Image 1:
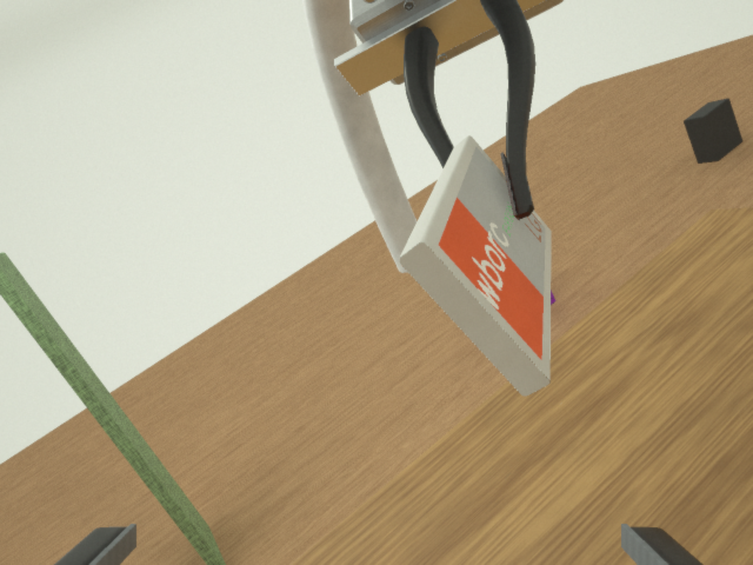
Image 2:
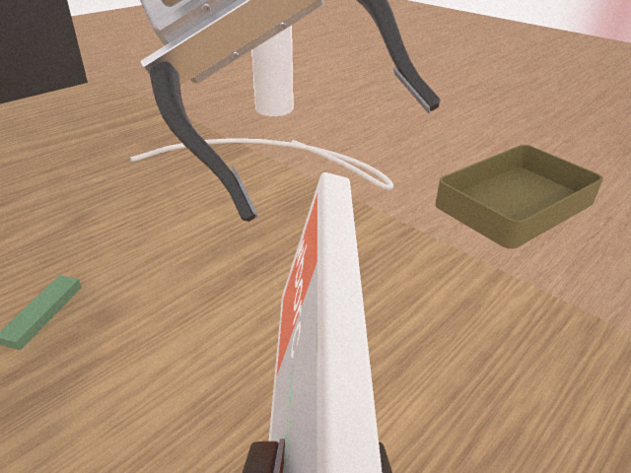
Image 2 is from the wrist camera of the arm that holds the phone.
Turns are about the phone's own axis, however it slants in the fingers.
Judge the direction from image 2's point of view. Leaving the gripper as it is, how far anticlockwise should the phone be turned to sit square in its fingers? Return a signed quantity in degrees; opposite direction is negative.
16
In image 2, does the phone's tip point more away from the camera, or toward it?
away
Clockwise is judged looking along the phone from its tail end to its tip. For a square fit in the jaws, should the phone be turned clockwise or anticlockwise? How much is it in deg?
anticlockwise, 16 degrees
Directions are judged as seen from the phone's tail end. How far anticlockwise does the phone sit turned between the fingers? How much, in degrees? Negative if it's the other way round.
-16
